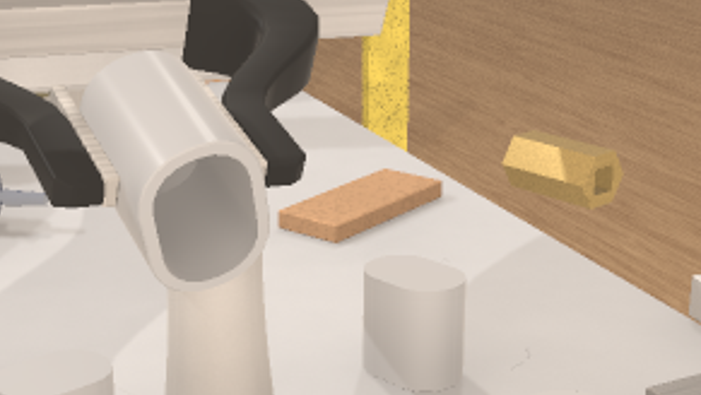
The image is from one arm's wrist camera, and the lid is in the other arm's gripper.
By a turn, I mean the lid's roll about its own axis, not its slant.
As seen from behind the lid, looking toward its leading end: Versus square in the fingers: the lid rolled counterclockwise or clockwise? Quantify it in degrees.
Clockwise, 18°
